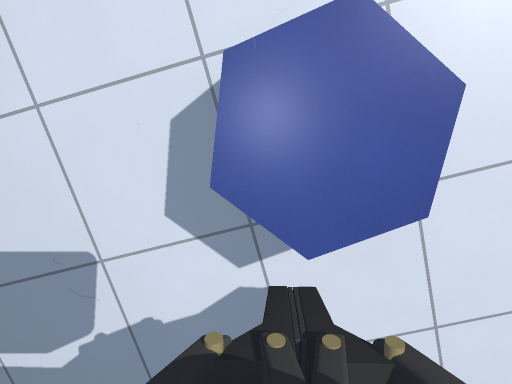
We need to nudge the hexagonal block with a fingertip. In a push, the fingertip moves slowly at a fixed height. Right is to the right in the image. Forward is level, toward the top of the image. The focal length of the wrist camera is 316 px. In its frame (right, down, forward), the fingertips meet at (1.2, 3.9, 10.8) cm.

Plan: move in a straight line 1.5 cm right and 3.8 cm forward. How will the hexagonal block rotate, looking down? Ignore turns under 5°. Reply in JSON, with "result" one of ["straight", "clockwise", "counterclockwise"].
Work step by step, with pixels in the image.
The push goes from (291, 307) to (344, 201).
In the image, it goes mostly up.
The center of mass is at (321, 134).
The push's line passes right of the center of mass.
Pushing up, right of the center of mass, turns it counterclockwise.
Answer: {"result": "counterclockwise"}
